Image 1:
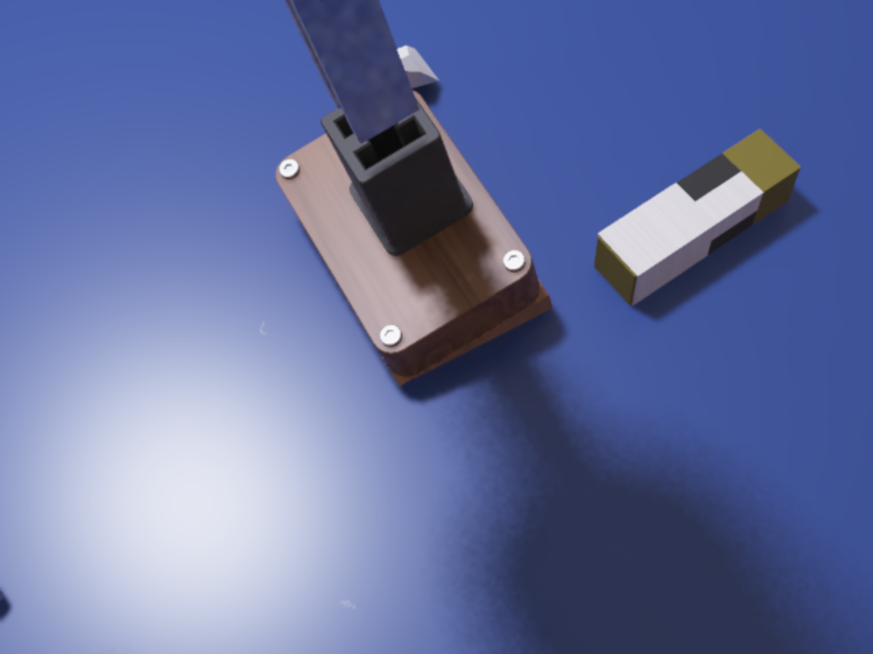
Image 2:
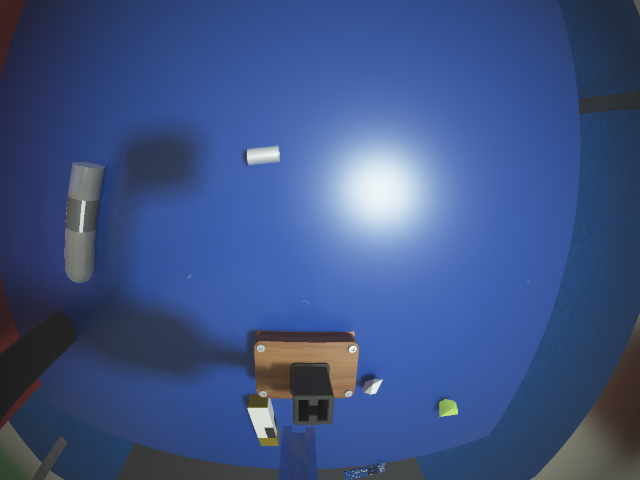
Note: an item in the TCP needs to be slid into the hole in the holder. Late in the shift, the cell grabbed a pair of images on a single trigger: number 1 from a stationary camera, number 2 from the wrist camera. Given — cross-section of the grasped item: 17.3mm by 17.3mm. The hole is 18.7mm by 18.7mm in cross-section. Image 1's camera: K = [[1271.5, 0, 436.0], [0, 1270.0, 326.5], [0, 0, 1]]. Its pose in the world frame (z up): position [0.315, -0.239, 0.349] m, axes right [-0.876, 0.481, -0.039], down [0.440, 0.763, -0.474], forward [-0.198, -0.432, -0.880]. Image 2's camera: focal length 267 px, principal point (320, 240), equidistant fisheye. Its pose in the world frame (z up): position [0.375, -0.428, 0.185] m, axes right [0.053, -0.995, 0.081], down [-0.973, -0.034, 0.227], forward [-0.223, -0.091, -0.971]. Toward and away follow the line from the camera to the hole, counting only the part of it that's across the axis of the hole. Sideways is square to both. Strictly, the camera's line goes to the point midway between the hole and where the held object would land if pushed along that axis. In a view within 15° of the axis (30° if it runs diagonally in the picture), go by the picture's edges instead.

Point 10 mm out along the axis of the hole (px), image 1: (370, 107)
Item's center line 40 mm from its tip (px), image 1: (335, 10)
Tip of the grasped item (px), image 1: (374, 102)
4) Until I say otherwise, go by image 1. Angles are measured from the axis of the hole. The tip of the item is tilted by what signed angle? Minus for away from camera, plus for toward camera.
-2°
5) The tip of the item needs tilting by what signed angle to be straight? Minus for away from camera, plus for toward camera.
+2°
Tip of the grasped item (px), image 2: (298, 436)
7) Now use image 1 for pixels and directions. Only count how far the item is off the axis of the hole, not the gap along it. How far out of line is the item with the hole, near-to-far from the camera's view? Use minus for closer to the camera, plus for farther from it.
-9.7 mm
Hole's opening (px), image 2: (313, 411)
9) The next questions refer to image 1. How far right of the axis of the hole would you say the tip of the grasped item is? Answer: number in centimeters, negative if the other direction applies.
0.15
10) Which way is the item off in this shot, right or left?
It's off to the right.
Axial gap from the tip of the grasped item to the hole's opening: 2.48 cm
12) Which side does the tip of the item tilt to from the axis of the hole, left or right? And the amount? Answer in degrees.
0 deg
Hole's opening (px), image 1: (379, 127)
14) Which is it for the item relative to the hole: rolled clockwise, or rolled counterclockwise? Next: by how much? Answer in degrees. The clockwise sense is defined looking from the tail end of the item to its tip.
Clockwise, 1 deg
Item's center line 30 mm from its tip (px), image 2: (298, 475)
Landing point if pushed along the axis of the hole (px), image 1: (396, 152)
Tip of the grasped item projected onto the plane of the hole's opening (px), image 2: (297, 411)
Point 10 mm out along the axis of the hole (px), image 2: (314, 420)
